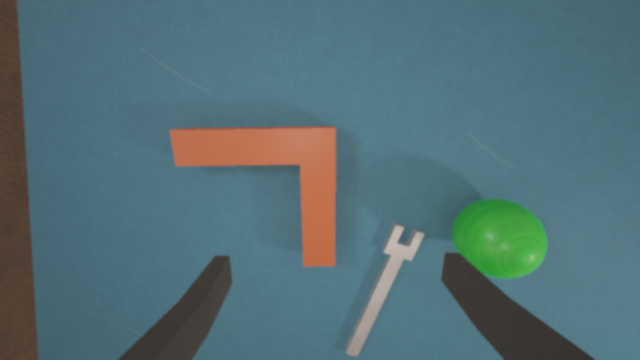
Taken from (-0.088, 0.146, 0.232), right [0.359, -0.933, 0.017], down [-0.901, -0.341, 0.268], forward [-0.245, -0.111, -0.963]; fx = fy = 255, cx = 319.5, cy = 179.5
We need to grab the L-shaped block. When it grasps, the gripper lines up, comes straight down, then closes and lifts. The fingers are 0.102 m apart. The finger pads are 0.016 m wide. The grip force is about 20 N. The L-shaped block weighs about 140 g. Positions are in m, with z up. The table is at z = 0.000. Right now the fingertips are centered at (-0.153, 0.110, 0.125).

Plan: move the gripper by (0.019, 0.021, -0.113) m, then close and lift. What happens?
A finger hits the L-shaped block on the way in.

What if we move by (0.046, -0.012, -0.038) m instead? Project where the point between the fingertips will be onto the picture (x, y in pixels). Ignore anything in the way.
(380, 170)

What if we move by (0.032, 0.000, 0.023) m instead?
(375, 235)

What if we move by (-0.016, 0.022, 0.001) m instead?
(283, 282)

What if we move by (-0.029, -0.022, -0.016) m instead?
(351, 303)

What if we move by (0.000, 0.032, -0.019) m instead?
(280, 229)

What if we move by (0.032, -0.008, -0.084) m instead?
(353, 171)

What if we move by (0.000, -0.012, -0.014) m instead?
(356, 259)
